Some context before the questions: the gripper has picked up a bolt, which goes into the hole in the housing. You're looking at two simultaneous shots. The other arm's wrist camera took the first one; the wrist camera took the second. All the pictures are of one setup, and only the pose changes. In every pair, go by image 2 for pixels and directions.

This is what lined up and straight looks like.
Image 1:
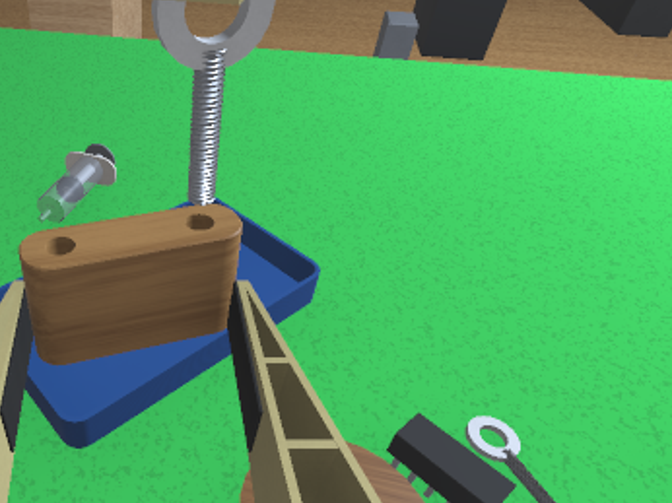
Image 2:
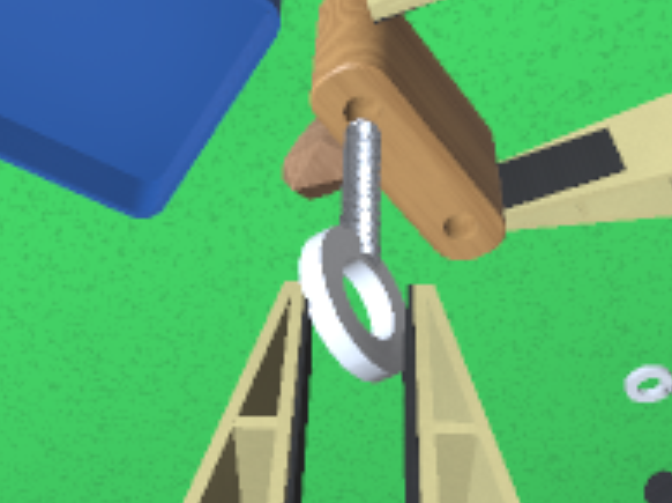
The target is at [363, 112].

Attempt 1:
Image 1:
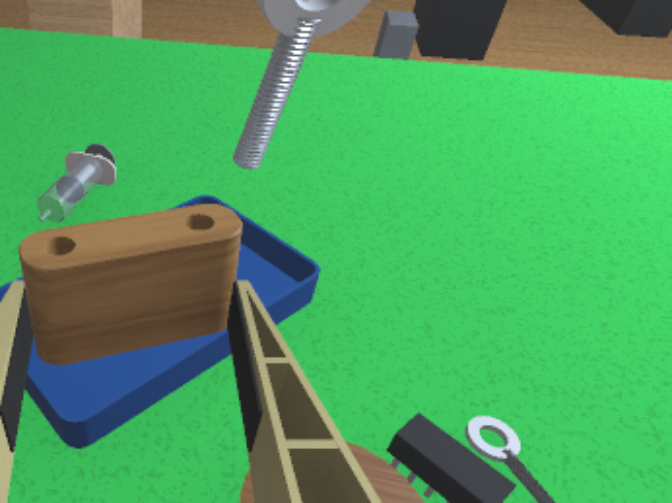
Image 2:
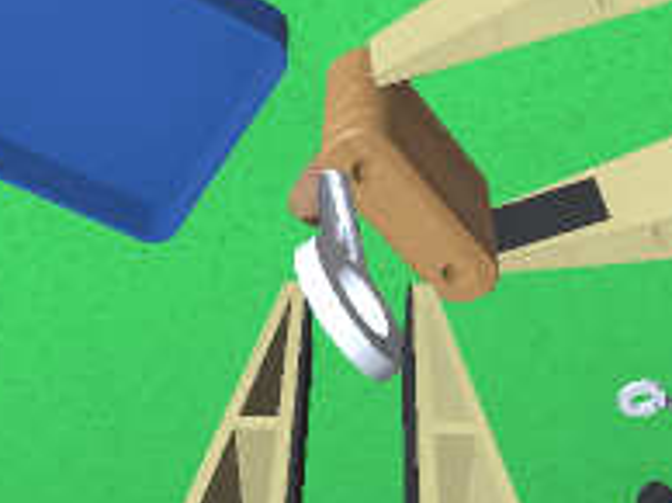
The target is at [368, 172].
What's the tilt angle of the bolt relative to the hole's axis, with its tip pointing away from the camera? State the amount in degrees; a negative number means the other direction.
14
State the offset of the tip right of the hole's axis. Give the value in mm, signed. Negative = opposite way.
-6.1
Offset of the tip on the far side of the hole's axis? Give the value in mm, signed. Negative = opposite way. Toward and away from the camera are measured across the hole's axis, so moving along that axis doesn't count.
-7.5
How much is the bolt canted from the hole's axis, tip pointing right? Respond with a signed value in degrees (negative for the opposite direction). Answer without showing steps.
-6
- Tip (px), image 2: [333, 184]
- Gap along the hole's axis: 13.3 mm

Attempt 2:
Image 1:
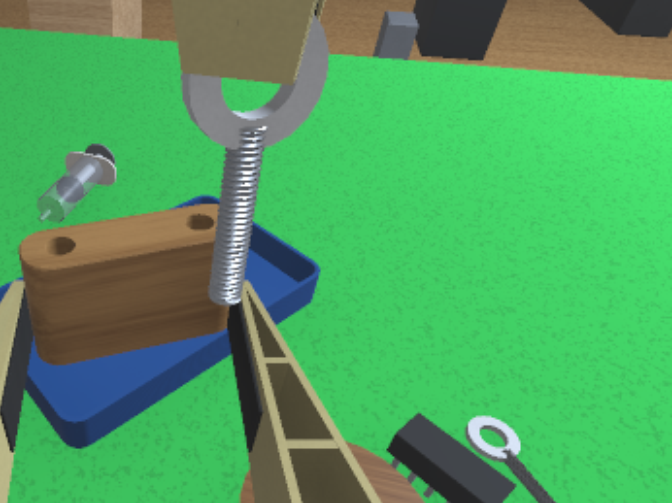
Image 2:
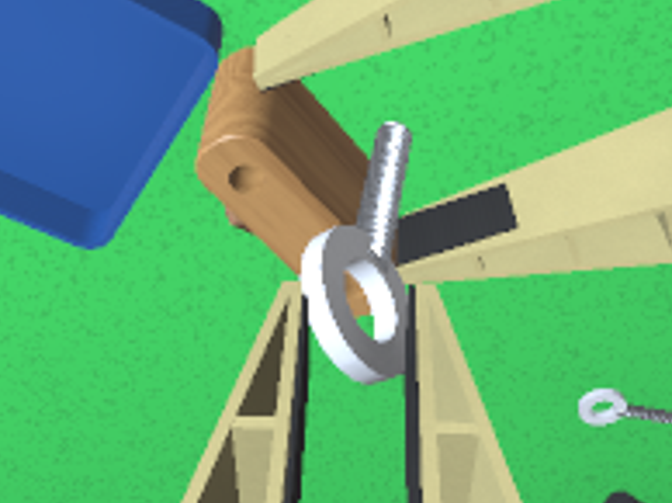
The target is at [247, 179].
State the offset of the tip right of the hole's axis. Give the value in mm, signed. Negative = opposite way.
23.8
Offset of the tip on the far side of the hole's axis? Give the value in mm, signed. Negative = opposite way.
-13.5
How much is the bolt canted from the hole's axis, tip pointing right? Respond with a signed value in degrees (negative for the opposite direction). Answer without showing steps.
7
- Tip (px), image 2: [394, 135]
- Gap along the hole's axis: 2.2 mm

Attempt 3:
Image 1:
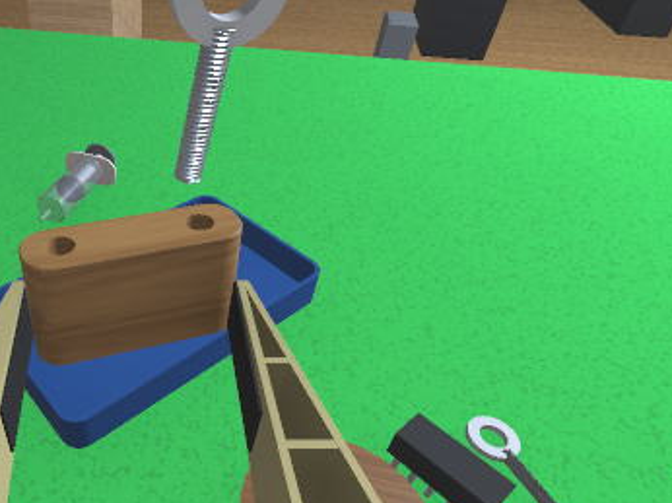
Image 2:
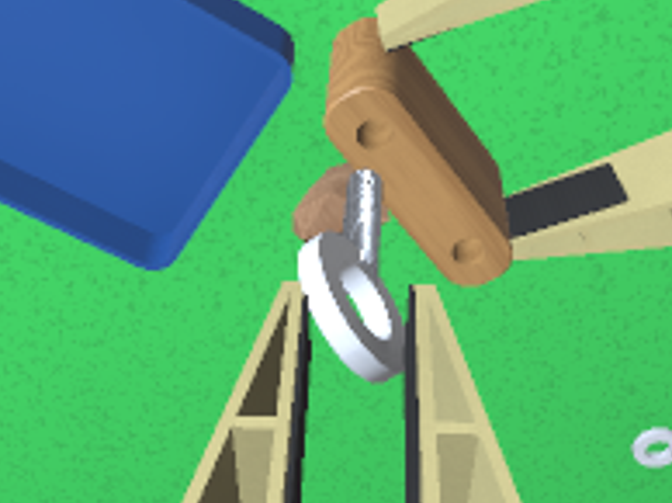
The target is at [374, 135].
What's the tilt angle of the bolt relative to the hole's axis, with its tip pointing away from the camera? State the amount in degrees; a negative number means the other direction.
9
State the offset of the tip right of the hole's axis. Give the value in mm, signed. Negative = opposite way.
-1.3
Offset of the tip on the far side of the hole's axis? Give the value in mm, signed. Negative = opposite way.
3.6
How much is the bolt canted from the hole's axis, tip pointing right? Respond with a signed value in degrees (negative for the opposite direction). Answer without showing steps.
1
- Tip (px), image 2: [365, 184]
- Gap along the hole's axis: 9.8 mm

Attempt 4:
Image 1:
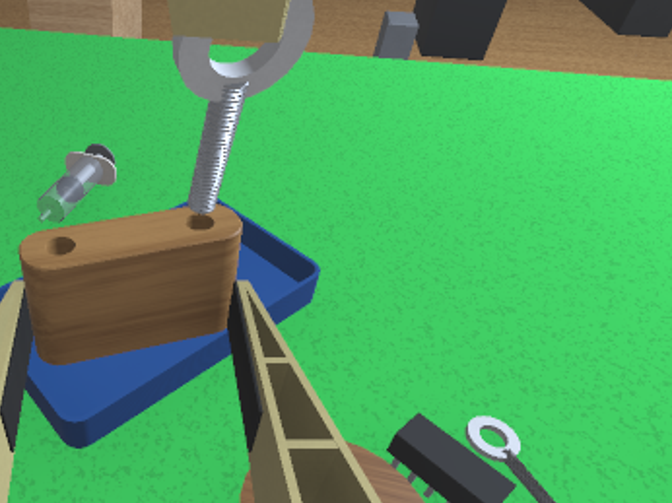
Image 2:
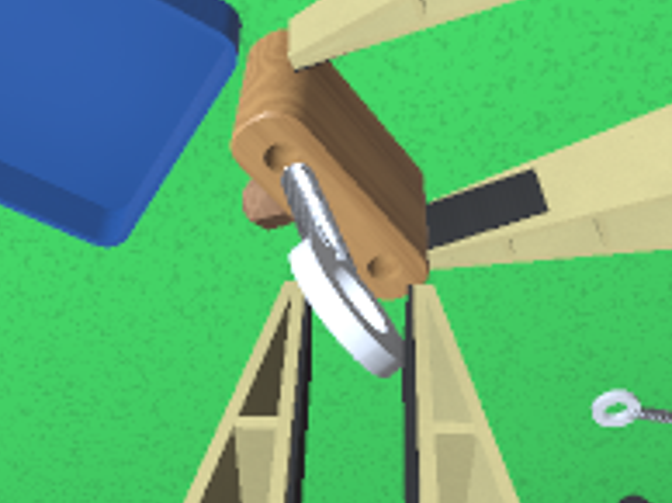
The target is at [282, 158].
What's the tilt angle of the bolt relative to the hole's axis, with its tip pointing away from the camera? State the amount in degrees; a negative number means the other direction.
12
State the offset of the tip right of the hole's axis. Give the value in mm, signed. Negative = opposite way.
2.9
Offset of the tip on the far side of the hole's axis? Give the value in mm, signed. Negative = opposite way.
-1.3
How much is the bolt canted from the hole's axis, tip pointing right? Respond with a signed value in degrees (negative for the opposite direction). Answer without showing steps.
-13
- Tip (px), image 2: [297, 178]
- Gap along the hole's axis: 6.6 mm
